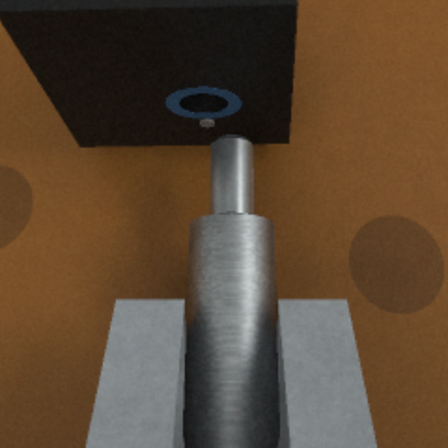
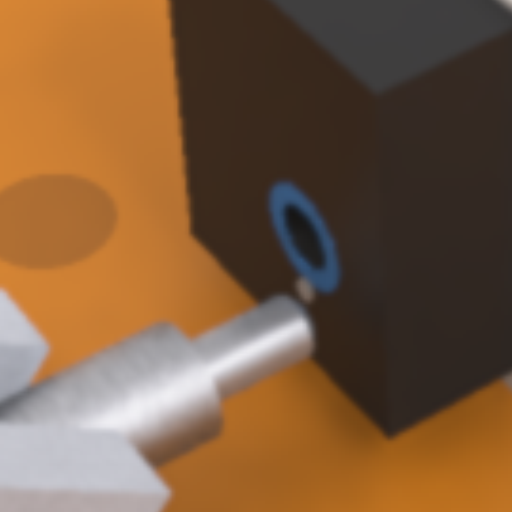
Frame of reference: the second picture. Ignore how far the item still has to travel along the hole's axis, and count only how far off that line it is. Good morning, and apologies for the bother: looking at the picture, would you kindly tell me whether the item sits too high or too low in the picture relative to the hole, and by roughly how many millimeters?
Too low, by 6.0 mm

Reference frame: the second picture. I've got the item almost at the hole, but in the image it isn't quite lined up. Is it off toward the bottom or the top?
bottom

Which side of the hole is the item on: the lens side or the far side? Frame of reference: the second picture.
the far side
